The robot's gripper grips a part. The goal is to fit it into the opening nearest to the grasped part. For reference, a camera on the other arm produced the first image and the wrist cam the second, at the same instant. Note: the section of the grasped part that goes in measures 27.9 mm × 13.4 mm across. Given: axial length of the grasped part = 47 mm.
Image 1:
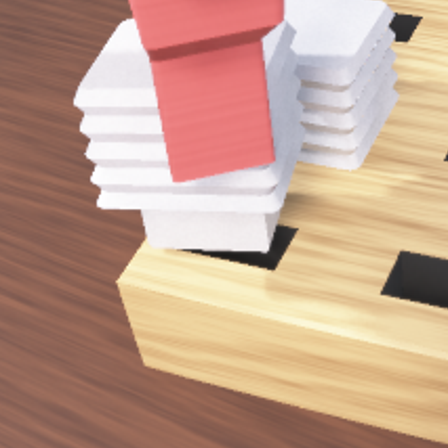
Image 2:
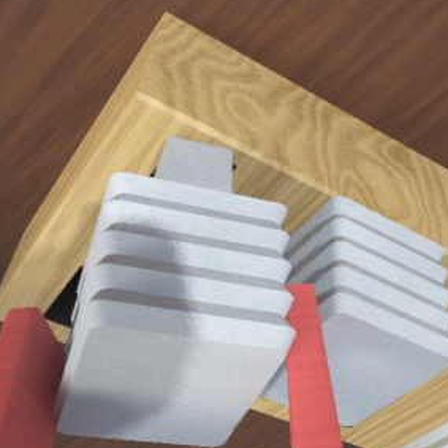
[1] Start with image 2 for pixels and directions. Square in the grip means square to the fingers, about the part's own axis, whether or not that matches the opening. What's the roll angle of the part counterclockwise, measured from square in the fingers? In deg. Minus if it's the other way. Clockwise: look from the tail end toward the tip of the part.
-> -23.9
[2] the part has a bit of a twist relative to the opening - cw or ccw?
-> ccw
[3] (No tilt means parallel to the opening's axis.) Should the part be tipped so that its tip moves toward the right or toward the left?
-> Its tip should move toward the right.
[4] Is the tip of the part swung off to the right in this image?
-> No.
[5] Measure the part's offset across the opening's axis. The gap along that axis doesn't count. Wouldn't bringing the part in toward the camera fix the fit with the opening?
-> No
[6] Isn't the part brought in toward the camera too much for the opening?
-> Yes
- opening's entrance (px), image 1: x=229, y=237
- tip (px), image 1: x=215, y=232
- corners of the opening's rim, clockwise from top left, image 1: x=188, y=205, x=298, y=228, x=274, y=271, x=160, y=246
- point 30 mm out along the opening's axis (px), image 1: x=208, y=134
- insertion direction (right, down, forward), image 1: [0.04, 0.69, 0.72]
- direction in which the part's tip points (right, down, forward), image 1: [0.03, 0.77, 0.64]
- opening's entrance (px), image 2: x=177, y=190
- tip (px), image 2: x=183, y=184
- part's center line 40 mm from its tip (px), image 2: x=168, y=356
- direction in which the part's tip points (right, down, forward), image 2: [-0.07, -0.67, 0.74]
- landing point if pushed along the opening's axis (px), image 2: x=183, y=181
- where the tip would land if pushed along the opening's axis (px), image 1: x=216, y=234
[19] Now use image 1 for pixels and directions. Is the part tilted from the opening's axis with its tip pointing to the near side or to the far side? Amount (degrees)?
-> near side, 5.8°
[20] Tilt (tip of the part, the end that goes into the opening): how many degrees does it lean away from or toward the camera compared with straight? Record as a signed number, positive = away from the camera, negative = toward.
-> -5.8°
